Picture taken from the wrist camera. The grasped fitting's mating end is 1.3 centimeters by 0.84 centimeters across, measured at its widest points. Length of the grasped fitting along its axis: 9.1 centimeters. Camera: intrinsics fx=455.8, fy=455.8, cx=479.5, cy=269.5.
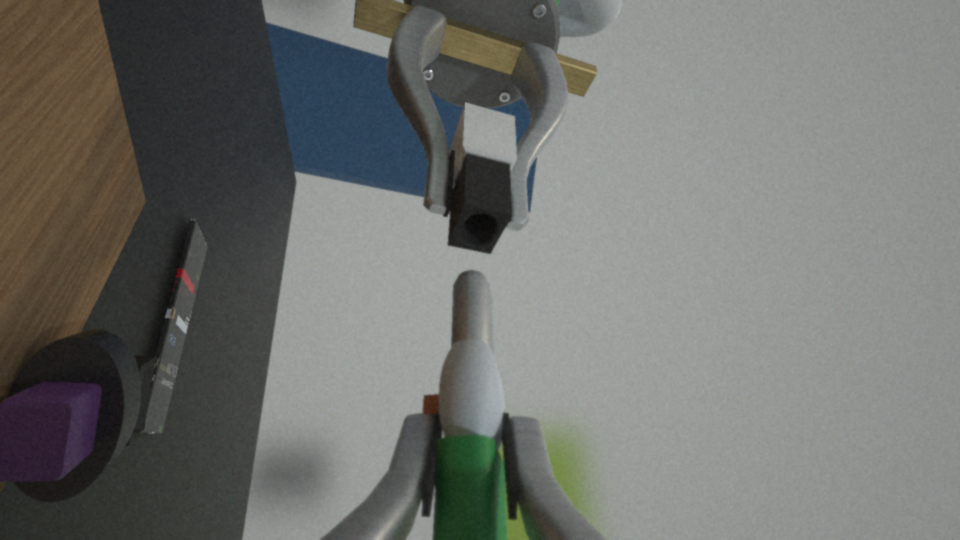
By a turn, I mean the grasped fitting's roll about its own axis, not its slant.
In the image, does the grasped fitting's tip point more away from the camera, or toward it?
away
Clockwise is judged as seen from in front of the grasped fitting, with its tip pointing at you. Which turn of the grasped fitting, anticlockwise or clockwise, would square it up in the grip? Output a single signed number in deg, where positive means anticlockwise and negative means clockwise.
+10
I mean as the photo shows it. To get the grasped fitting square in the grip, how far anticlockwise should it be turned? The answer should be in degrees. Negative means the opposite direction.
-10
